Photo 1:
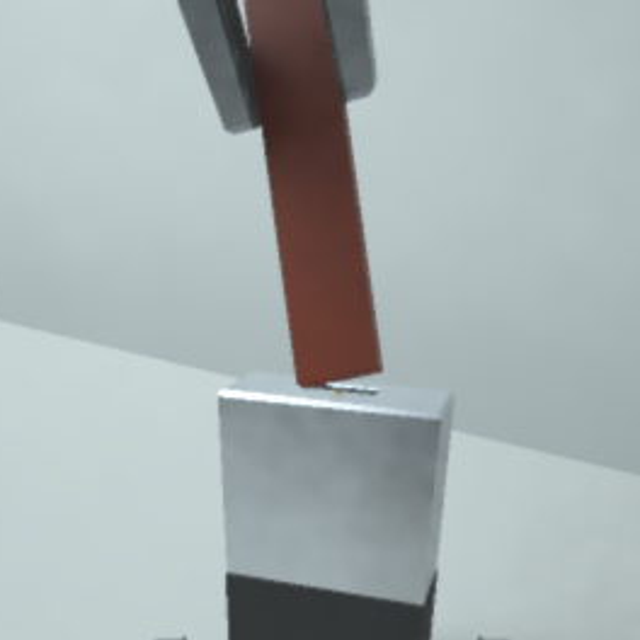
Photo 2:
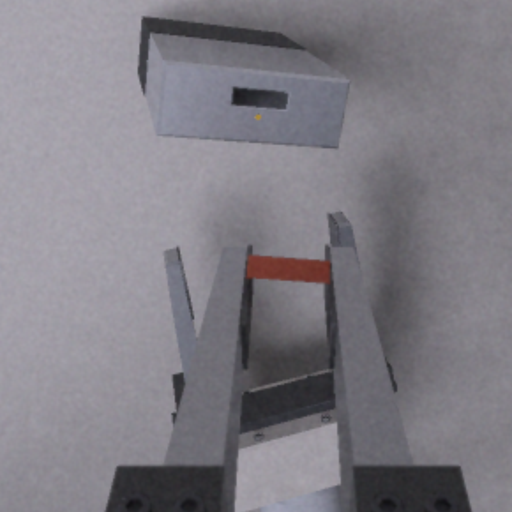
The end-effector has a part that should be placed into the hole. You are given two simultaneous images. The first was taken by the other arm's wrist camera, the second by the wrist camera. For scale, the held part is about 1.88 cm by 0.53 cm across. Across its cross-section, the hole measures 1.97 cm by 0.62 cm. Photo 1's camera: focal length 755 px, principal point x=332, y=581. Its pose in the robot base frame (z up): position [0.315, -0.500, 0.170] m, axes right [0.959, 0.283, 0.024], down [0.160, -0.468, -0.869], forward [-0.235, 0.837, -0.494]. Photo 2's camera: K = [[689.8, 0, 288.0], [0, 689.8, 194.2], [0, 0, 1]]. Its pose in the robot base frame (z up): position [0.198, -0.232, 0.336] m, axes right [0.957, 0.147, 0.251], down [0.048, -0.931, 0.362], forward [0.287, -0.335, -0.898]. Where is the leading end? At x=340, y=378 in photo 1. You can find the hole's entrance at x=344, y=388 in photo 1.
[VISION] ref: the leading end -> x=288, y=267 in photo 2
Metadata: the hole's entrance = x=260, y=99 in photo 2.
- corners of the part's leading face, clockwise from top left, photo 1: x=296, y=385, x=378, y=366, x=383, y=372, x=304, y=390
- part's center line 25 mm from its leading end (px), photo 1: x=324, y=267
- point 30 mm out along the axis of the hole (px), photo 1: x=347, y=282
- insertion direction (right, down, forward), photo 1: [-0.02, 0.87, 0.49]
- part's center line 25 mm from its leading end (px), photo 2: x=288, y=267
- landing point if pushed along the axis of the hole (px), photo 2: x=276, y=246
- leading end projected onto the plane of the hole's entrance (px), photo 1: x=337, y=454

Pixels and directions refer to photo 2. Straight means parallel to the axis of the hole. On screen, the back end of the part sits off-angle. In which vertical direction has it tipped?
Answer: Up

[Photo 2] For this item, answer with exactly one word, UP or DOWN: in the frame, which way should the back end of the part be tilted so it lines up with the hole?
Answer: DOWN

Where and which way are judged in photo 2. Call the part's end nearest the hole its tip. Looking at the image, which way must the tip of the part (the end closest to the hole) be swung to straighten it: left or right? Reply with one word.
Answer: left

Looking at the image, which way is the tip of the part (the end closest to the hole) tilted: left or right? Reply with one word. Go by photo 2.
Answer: right

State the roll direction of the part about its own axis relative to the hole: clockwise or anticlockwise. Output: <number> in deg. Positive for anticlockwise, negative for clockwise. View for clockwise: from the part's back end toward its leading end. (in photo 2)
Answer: 1.0

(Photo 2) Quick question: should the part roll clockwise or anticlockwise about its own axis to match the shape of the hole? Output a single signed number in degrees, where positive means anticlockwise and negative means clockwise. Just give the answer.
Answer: -1.0

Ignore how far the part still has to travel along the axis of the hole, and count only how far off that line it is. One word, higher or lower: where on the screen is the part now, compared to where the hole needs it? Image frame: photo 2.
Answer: lower

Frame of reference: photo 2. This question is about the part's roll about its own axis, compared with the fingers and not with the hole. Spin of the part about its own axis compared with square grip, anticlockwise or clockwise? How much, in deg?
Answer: 4.2° clockwise

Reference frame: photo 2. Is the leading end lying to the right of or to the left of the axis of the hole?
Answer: right

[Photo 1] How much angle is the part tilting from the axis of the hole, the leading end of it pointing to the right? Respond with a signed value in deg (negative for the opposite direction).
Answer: 9.7

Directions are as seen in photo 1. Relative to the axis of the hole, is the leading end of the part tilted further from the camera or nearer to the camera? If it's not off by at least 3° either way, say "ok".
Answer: nearer
